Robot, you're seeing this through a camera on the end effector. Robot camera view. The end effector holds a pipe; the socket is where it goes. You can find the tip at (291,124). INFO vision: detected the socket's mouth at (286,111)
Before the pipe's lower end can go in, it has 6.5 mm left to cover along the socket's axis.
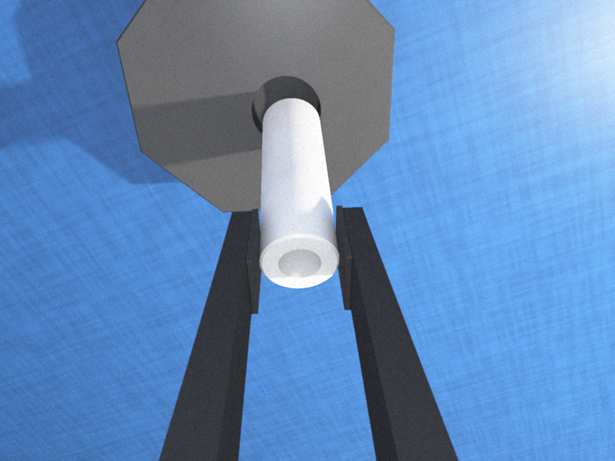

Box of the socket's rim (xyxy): [251, 75, 321, 144]
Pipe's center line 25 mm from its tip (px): (293,159)
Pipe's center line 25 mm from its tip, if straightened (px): (291,145)
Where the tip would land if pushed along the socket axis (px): (291,119)
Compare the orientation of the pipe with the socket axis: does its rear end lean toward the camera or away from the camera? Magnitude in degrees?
14 degrees away
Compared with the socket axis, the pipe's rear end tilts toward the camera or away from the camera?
Away
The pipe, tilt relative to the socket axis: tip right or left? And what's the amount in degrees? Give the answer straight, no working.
1 degree left
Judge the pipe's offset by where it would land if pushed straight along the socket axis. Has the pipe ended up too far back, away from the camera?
Yes
